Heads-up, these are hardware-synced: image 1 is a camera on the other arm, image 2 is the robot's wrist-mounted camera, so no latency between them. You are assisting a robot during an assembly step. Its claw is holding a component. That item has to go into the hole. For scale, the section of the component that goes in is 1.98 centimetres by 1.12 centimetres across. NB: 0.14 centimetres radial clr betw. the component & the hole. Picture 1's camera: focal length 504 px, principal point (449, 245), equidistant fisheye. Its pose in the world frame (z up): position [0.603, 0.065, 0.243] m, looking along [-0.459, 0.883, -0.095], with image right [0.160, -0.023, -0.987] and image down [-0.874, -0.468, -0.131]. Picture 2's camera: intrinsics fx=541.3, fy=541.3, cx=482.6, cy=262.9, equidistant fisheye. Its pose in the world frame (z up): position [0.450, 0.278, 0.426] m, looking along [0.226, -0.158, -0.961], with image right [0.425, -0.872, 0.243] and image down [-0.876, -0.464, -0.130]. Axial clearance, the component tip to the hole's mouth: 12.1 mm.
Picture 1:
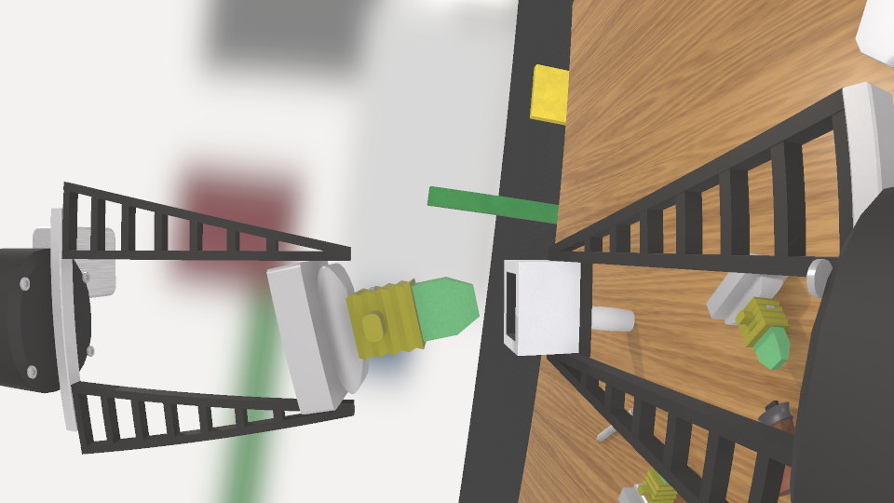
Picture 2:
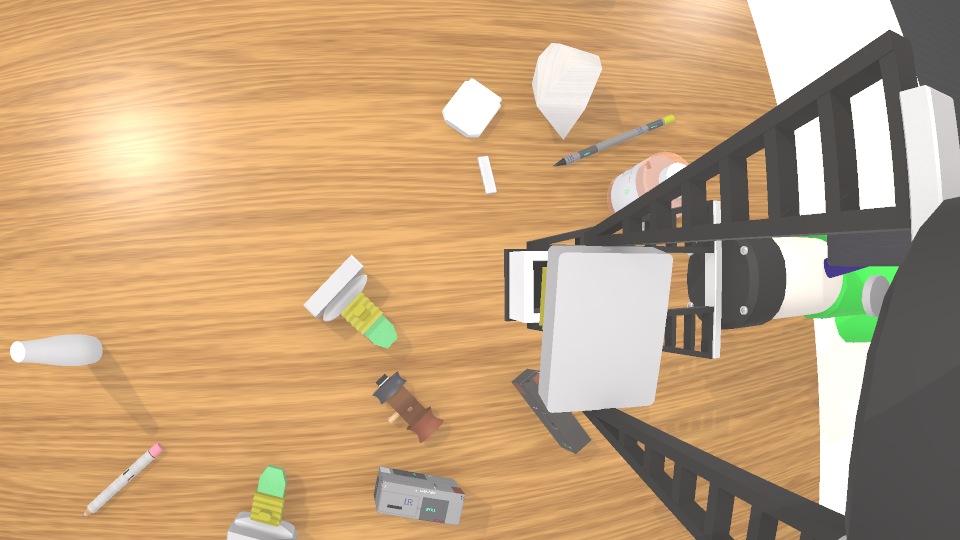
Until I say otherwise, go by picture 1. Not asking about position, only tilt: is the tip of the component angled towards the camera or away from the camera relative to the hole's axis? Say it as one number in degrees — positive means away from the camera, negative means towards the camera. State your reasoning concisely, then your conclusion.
If it were straight, the component would be seen about 81° from end-on
It's seen about 89° from end-on
Its rear end leans 89 - 81 = 8° away from the camera, so its tip points towards the camera
So: -8
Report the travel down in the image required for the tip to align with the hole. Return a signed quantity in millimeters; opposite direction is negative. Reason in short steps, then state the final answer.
Tip at (476, 300), hole at (510, 305)
Gap along the axis ≈ 12.1 mm
Pushed straight in, it lands at (509, 299)
Its miss has a component of 6.1 px up in the image
Scale that way ≈ 2.81 px/mm
Offset = 6.1 / 2.81 = 2.2 mm
So: 2.2
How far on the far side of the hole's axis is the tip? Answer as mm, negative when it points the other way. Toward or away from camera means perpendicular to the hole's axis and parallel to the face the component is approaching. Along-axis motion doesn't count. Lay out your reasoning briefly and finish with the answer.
Picture 1: tip at (476, 300), hole at (510, 305)
Picture 2: tip at (554, 283), hole at (548, 286)
Let g be the gap along the axis, d the offset away from picture 1's camera, and s the offset downward in picture 1
s ≈ -2.2 mm
In picture 1 it looks 12.2 mm out along the axis: 0.98 g + 0.22 d = 12.2
In picture 2 it looks 2.2 mm out along the axis: 0.37 g - 0.9 d + 0.22 s = 2.2
Solving: g = 12.0 mm, d = 2.0 mm
So: 2.0
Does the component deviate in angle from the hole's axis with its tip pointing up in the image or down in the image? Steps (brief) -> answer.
Tip at (476, 300)
50 mm back along its center line: (340, 327)
If it were straight, that would be at (334, 300)
The difference has a component of 26.7 px down in the image
At about 2.81 px/mm, that's 26.7 / 2.81 = 9.5 mm
Its rear end leans asin(9.5 / 50) = 11° that way, so its tip points up in the image
So: Up
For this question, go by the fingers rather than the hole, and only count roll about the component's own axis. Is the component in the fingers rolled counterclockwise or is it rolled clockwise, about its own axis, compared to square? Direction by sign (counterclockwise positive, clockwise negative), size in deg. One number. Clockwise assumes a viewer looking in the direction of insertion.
-1
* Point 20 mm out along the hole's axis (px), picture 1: (454, 306)
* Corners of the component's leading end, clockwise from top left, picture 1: (472, 284), (473, 285), (479, 316), (478, 313)
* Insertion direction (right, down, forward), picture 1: [0.99, 0.00, 0.10]
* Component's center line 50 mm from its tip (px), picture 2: (593, 319)
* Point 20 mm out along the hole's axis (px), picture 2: (566, 288)
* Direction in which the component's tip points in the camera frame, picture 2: [-0.14, -0.21, 0.97]
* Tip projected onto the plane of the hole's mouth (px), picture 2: (544, 282)
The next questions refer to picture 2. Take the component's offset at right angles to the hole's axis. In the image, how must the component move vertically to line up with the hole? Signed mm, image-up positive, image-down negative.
-1.6 mm
